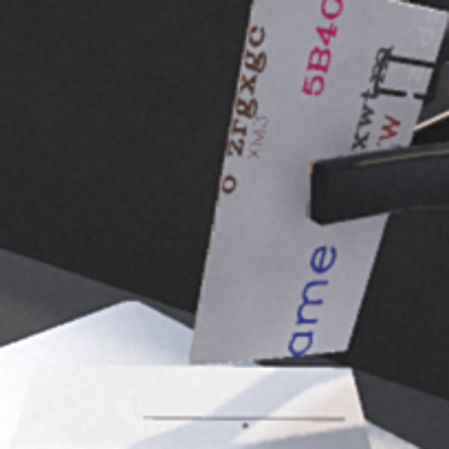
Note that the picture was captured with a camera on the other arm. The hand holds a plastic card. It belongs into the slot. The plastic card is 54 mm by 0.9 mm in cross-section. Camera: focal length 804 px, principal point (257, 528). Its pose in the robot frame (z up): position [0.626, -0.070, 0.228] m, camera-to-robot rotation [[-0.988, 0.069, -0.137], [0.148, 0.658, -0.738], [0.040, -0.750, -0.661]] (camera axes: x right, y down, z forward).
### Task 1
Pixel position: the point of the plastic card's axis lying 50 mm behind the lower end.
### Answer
(318, 169)
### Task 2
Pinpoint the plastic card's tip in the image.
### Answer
(272, 357)
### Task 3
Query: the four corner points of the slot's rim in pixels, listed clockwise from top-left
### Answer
(145, 416), (343, 417), (343, 421), (144, 419)
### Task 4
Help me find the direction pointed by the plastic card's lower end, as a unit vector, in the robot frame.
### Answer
[0.18, 0.04, -0.98]
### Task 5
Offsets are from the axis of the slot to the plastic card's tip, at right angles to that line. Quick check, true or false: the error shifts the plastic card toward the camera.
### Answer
False
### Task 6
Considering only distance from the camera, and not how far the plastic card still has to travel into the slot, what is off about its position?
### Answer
It is too far from the camera
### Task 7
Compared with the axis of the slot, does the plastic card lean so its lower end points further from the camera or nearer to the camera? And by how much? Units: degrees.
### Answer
Nearer, 4.1°
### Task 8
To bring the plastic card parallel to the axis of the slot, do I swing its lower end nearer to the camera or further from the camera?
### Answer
Further
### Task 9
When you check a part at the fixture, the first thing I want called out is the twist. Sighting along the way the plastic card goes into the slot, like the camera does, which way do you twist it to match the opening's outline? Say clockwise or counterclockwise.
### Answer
clockwise
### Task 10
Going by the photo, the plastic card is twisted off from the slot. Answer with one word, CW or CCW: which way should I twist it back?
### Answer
CW
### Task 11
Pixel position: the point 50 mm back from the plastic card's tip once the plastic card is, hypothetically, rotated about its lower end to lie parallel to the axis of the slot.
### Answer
(283, 168)
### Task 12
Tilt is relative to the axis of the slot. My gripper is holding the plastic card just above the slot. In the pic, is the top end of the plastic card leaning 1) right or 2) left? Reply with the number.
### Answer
1
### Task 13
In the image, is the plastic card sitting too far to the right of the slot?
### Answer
Yes
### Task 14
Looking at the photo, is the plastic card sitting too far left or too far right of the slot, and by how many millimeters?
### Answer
Too far right, 7 mm
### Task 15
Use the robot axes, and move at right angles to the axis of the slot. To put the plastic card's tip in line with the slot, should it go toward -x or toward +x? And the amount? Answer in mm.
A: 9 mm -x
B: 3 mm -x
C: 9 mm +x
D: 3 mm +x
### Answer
C
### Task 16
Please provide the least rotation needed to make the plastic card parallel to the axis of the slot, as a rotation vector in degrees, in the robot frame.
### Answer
[-2, 10, 0]
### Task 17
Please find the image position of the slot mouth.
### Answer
(244, 418)
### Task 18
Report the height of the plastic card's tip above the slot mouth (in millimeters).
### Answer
10 mm
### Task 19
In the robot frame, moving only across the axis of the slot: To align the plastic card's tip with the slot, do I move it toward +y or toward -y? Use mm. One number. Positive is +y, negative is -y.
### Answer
14
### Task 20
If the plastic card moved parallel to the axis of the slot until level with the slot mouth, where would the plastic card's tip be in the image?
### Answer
(270, 389)
